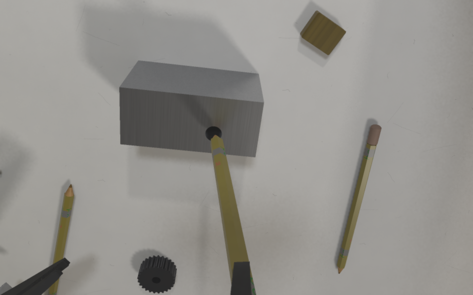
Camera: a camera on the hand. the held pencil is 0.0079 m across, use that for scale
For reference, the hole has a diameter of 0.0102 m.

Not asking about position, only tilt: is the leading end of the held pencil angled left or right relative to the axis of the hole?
left
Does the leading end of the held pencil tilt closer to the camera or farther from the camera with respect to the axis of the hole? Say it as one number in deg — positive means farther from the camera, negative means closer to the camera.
3
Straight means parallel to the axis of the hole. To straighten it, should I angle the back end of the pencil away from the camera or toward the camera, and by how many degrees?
Away from the camera, 3 degrees
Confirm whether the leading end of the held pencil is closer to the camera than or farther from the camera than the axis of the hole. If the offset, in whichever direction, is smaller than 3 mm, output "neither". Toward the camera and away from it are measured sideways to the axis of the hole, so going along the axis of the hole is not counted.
neither
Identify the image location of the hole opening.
(213, 133)
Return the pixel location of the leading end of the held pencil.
(215, 135)
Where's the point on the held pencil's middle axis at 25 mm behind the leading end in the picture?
(218, 153)
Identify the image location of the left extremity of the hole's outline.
(205, 133)
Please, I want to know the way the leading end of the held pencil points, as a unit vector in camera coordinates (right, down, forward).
[-0.13, -0.43, 0.89]
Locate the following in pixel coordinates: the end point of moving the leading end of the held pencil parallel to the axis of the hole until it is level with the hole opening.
(215, 134)
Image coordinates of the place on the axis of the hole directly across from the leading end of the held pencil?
(213, 135)
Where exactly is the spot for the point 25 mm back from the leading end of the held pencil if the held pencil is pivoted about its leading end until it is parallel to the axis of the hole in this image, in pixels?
(213, 155)
